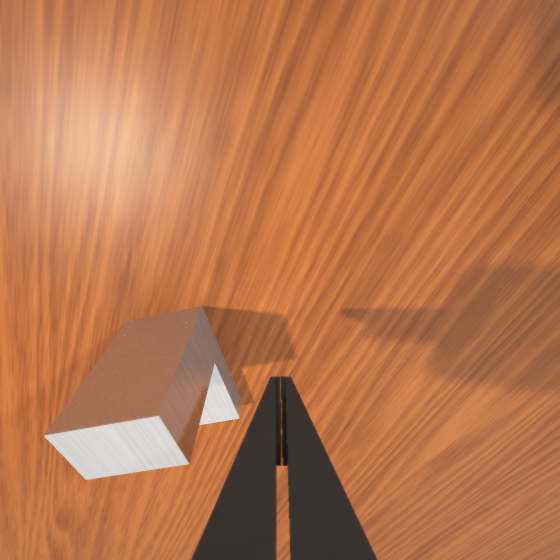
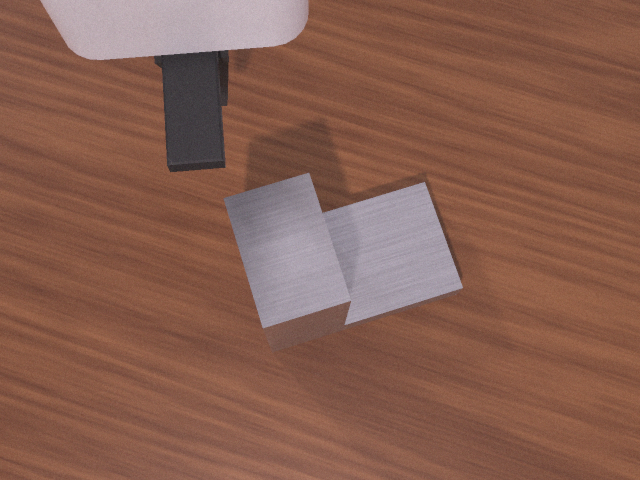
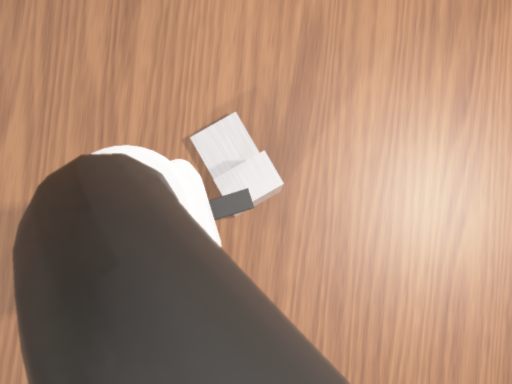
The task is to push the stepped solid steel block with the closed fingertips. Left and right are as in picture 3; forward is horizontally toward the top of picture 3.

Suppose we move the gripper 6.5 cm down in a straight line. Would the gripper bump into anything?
Yes.
